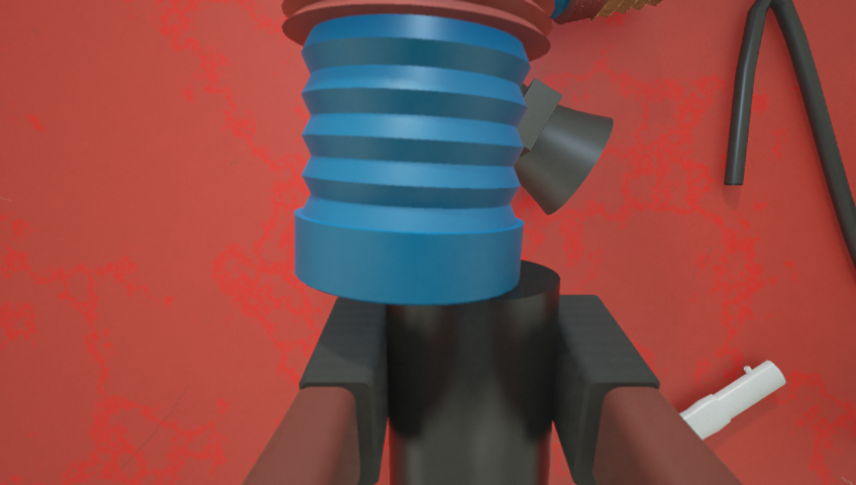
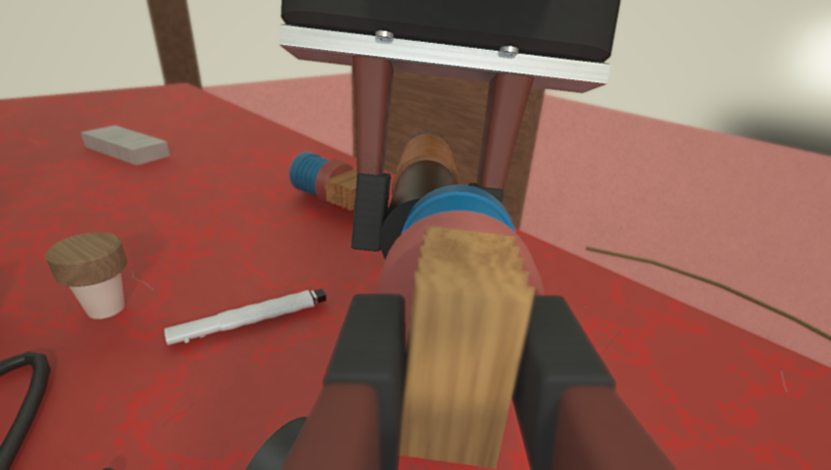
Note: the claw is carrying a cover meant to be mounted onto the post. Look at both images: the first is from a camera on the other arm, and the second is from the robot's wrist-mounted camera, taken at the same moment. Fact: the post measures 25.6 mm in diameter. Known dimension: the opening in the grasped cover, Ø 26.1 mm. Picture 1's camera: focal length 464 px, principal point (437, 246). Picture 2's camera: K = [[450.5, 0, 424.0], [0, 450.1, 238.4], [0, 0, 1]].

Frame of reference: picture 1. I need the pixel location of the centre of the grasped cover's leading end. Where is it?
(408, 271)

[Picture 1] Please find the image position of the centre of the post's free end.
(471, 273)

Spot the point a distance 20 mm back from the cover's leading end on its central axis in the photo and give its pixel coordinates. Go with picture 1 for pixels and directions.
(414, 127)

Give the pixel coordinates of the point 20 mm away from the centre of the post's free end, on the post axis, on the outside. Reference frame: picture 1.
(473, 135)

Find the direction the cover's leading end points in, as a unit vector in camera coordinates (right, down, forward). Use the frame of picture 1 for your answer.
[-0.05, 0.98, 0.19]

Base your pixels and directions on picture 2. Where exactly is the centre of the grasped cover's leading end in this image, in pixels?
(457, 238)

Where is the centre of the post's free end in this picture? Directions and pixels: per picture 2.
(424, 241)

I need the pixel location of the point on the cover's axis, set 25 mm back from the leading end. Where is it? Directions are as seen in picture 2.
(458, 274)

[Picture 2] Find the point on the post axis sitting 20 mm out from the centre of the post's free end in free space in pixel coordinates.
(423, 269)

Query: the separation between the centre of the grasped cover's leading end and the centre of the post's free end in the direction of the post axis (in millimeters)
1 mm

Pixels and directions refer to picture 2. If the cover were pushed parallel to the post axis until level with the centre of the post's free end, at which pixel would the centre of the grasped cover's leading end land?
(457, 237)

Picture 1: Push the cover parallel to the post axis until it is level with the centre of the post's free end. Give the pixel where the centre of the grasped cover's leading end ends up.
(408, 277)

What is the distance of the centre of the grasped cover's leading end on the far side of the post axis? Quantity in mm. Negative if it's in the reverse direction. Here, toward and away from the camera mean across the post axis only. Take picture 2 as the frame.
-1

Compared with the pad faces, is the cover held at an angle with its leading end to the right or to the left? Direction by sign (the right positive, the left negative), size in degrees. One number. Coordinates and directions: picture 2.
3

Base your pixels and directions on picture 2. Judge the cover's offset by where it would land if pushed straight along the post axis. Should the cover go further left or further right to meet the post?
left

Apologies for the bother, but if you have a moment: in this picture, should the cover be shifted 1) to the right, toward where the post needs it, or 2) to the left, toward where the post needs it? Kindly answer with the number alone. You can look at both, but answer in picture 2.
2

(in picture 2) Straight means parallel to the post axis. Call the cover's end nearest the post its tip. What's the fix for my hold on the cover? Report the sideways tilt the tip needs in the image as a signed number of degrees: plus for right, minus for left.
-3°

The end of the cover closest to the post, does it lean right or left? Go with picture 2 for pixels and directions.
It leans right.
